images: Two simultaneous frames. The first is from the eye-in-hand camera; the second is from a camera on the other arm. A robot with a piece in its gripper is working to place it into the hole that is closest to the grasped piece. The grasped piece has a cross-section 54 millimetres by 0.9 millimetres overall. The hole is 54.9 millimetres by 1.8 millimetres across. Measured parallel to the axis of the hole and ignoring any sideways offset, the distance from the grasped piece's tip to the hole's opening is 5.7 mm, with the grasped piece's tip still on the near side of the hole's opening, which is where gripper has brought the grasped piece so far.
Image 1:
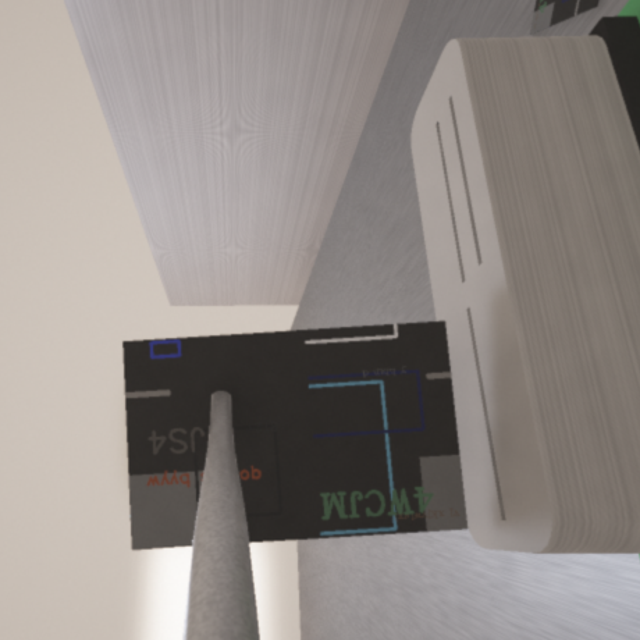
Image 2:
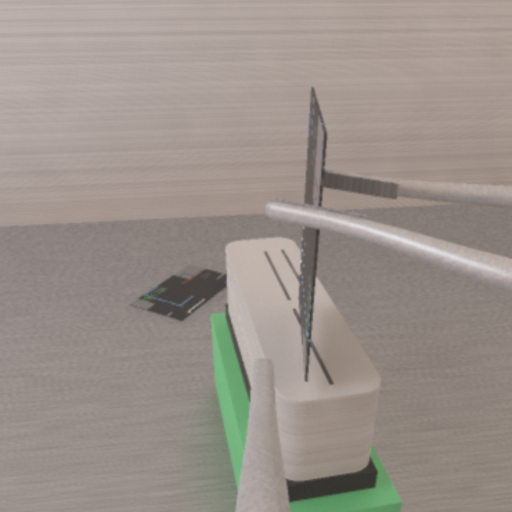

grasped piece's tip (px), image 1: [456, 422]
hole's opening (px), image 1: [484, 407]
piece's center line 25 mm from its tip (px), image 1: [360, 428]
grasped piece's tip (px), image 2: [302, 336]
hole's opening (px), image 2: [310, 342]
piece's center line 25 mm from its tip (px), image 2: [306, 281]
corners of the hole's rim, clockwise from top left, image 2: [292, 309], [296, 309], [333, 383], [329, 383]
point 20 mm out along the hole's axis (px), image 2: [313, 299]
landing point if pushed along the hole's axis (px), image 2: [301, 348]
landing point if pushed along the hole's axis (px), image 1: [478, 422]

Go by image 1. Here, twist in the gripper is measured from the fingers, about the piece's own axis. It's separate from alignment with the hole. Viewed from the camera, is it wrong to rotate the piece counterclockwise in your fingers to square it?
Yes

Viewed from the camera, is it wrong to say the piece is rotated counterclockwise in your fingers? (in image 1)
No

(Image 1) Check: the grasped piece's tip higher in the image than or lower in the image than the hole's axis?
lower

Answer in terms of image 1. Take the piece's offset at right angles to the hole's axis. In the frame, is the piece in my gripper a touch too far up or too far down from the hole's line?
down

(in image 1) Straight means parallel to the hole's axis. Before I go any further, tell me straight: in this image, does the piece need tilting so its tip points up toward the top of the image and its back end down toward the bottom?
No

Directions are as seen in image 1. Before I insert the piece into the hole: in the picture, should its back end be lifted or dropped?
Lifted

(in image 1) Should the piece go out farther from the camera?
No

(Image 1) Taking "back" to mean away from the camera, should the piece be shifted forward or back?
forward

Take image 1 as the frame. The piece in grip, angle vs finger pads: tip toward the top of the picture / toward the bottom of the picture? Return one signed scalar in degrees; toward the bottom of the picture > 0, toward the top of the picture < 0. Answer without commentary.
-3

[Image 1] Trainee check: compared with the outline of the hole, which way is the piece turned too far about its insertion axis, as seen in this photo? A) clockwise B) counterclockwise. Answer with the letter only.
A

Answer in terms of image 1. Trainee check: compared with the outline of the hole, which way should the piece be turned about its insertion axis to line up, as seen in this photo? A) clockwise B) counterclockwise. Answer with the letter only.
B

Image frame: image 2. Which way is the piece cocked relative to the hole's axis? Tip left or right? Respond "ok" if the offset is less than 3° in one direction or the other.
ok
